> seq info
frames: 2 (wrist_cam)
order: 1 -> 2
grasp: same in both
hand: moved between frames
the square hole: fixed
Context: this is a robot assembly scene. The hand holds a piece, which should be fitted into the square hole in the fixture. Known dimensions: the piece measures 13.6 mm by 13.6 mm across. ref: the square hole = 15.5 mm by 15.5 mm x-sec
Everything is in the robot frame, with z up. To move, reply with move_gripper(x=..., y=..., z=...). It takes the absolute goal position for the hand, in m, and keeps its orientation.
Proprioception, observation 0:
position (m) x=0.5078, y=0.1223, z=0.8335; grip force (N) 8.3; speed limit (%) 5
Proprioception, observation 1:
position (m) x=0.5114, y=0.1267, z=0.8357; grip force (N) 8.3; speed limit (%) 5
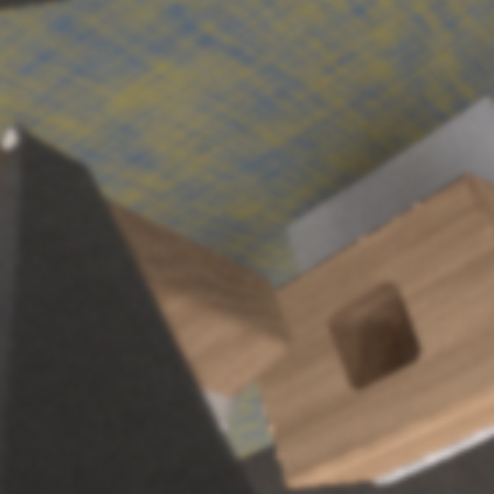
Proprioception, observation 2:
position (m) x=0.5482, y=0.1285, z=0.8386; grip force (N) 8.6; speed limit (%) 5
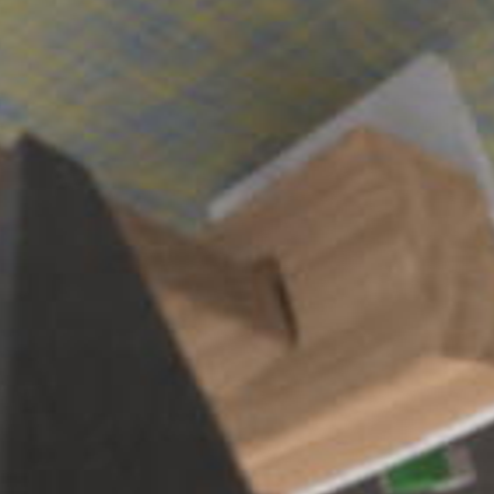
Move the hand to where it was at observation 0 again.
move_gripper(x=0.5078, y=0.1223, z=0.8335)

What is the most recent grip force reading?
8.6 N
